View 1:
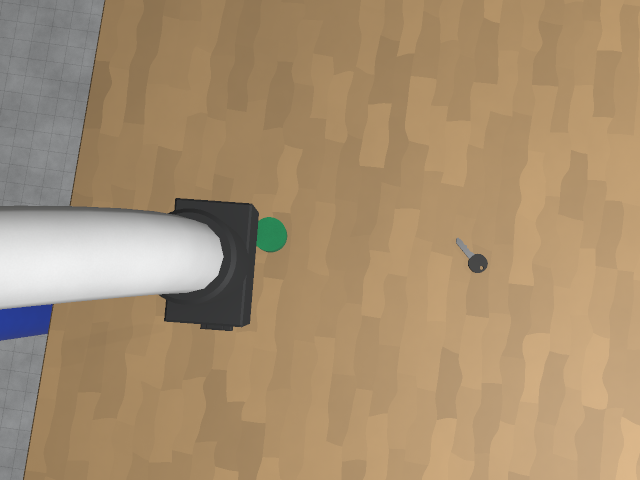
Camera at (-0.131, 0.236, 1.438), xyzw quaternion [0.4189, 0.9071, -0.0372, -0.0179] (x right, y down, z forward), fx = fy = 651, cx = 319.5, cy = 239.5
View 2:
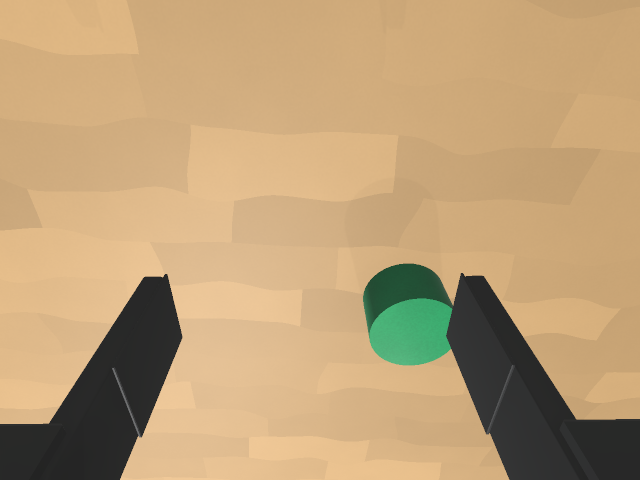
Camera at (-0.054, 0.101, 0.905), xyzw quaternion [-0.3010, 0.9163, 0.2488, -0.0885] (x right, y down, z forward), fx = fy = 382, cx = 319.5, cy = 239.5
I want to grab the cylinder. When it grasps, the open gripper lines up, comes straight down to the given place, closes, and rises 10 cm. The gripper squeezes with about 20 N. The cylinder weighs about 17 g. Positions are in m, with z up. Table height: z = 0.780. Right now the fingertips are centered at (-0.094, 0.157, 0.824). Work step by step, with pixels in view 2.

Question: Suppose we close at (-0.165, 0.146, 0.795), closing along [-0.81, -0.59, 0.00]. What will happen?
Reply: Open fingertips: (380, 320) and (576, 320)
Their height above the table: 0.015 m
Way in: a finger hits the cylinder at (379, 354).
Answer: A finger hits the cylinder on the way in.
